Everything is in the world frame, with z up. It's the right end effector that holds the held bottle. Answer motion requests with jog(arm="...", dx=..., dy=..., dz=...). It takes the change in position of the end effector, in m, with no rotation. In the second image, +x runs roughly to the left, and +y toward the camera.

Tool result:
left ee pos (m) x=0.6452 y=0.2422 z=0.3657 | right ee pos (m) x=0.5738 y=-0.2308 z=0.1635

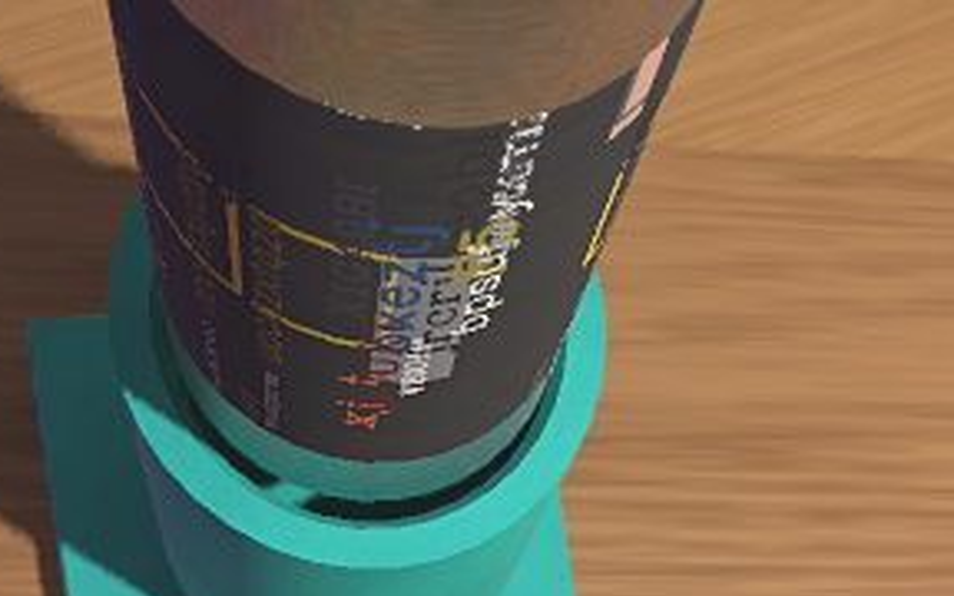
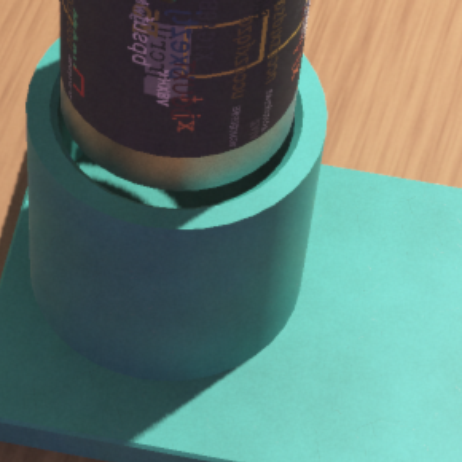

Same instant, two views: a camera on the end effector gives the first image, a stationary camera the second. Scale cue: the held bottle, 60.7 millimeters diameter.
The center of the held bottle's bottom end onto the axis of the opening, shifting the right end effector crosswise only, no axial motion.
jog(arm="right", dx=0.0000, dy=0.0000, dz=0.0000)
